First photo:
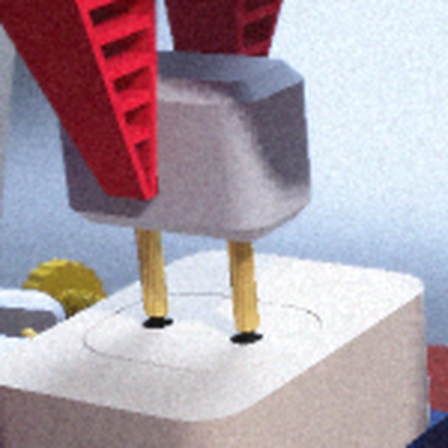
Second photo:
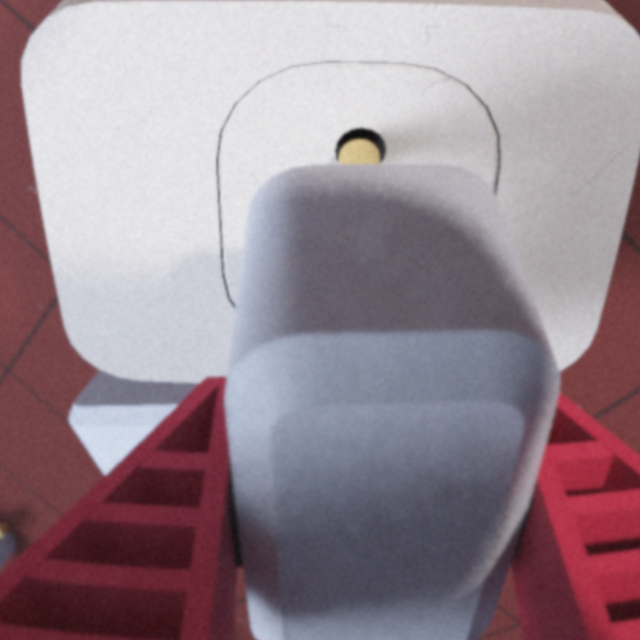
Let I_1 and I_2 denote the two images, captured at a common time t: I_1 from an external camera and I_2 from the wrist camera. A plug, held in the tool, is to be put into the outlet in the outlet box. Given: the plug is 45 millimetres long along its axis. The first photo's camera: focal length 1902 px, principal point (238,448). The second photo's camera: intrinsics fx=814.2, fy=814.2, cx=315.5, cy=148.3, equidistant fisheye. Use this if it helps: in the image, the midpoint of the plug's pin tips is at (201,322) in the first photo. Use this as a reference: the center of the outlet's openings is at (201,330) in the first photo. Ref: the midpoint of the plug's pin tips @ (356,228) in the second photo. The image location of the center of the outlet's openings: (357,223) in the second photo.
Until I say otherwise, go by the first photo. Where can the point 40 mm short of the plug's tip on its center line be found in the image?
(178,93)
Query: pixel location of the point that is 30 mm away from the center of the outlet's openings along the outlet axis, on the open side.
(183,162)
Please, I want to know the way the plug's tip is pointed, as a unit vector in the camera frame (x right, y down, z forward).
[0.09, 0.91, 0.42]
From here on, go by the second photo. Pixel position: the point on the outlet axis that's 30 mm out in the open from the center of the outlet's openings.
(373,410)
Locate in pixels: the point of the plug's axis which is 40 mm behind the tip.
(381,515)
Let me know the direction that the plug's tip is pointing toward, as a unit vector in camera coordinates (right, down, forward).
[-0.01, -0.46, 0.89]
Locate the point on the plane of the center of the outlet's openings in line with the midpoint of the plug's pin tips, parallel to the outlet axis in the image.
(356,221)
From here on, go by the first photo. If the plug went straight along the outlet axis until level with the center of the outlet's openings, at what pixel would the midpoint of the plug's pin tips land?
(202,330)
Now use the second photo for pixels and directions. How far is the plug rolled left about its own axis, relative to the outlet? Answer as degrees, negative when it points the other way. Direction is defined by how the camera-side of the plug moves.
1
